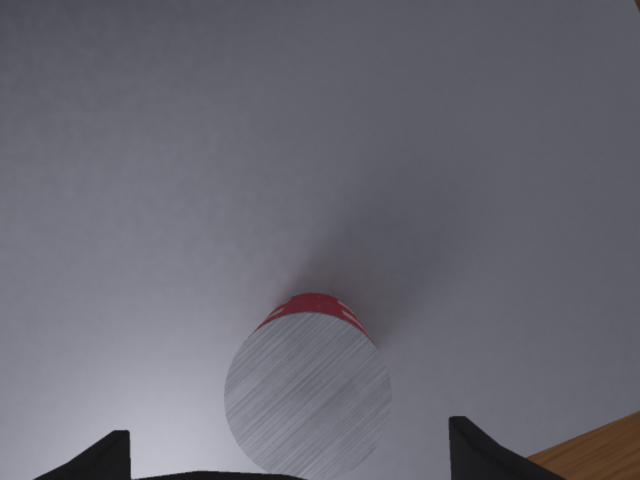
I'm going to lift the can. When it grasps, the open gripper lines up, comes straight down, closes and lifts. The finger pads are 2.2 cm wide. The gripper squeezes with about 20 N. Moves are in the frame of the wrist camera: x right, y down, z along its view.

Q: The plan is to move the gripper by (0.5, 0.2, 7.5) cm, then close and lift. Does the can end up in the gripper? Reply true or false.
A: true

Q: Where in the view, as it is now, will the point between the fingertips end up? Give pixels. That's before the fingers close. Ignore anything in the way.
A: (313, 389)

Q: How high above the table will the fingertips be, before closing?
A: 11.2 cm
